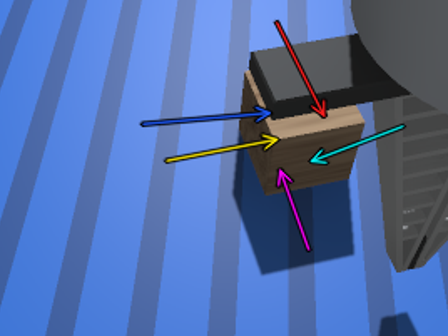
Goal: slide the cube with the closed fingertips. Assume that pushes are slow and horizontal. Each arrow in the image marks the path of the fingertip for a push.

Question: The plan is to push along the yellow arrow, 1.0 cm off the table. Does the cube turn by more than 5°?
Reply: No.
